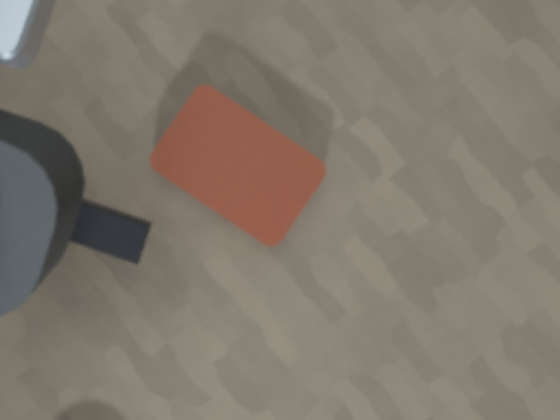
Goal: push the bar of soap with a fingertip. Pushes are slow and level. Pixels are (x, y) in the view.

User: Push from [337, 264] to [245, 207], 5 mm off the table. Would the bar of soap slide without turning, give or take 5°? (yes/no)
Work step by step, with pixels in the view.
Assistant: In the view, it goes mostly left.
The center of mass is at [237, 166].
The push's line passes below the center of mass.
Pushing left, below the center of mass, turns it clockwise.
Answer: no
